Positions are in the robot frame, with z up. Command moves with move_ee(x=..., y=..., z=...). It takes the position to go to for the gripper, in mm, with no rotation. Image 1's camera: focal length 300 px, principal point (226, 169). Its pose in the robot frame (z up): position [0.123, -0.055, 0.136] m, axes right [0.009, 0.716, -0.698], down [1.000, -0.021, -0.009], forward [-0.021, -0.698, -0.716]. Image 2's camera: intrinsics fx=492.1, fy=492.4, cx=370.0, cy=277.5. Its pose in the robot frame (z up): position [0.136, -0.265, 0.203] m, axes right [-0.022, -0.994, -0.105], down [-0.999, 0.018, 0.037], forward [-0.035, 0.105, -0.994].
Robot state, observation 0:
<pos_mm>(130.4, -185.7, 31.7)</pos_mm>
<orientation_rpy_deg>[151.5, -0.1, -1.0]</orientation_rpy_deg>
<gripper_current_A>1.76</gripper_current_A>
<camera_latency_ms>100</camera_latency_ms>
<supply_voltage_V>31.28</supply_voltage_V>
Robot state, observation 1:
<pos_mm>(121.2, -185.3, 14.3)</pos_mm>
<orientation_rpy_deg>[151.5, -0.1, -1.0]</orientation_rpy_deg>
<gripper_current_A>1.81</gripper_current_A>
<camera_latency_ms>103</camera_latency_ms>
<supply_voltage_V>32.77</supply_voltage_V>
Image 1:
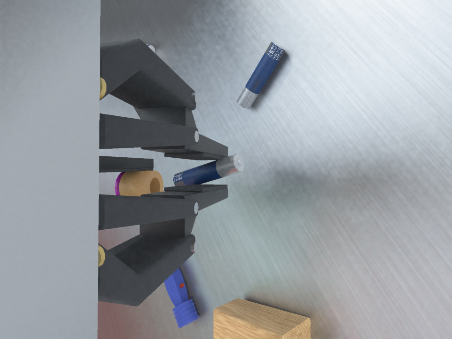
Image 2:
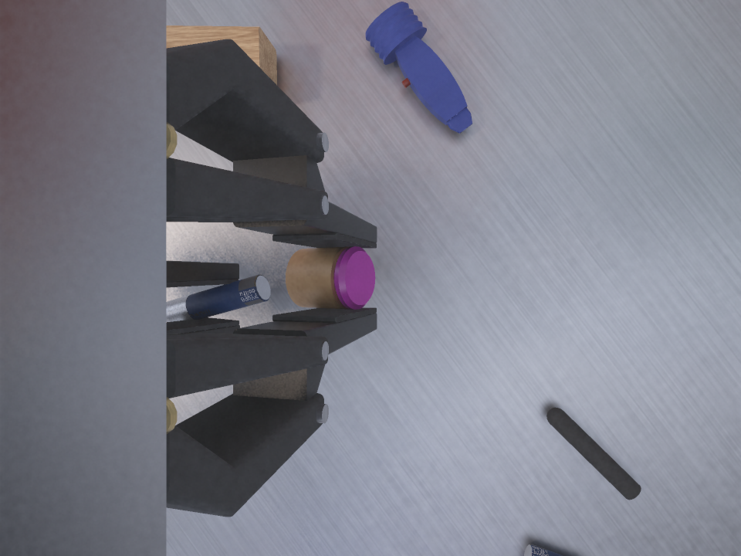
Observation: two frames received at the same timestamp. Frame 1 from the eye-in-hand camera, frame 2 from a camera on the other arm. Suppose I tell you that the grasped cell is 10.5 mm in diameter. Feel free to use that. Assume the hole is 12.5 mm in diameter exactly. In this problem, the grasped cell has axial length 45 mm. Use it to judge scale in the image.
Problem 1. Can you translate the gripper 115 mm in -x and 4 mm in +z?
move_ee(x=6.2, y=-185.3, z=18.3)

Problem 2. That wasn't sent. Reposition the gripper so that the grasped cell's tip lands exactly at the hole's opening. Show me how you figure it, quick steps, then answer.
Now at (121.2, -185.3, 14.3)
Move by (3.5, -17.6, 5.5)
x: 121.2 + 3.5 = 124.7
y: -185.3 - 17.6 = -202.9
z: 14.3 + 5.5 = 19.8
So: move_ee(x=124.7, y=-202.9, z=19.8)

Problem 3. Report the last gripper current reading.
1.81 A

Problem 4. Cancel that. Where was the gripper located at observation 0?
(130.4, -185.7, 31.7)
